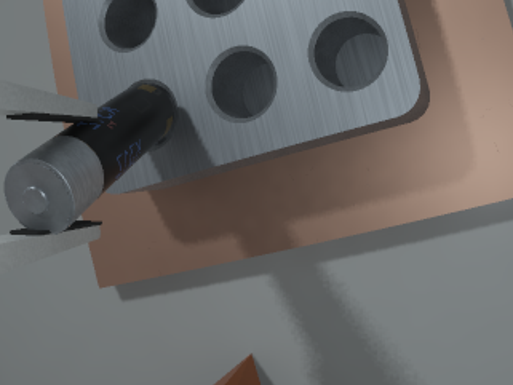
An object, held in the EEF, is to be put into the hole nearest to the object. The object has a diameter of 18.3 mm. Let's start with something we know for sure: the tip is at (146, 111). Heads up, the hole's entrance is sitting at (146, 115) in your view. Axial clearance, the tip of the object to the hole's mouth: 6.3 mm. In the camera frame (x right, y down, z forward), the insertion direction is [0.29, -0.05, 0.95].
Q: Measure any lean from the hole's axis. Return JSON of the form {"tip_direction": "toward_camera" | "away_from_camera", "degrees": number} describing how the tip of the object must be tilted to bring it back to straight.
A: {"tip_direction": "toward_camera", "degrees": 11}
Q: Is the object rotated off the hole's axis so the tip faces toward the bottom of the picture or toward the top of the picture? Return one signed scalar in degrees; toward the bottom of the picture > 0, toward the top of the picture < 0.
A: -19
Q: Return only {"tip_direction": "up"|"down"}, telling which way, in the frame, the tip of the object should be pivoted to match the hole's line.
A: {"tip_direction": "down"}
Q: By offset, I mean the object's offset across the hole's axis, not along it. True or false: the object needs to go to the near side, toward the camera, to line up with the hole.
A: False
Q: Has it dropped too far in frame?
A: No
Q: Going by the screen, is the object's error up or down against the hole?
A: The error is up on the screen.
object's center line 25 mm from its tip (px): (112, 138)
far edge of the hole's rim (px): (120, 112)
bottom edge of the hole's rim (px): (142, 147)
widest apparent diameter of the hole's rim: 64 px
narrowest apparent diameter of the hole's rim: 54 px
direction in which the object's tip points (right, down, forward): [0.14, -0.39, 0.91]
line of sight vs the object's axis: 28°
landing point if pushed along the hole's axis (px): (156, 113)
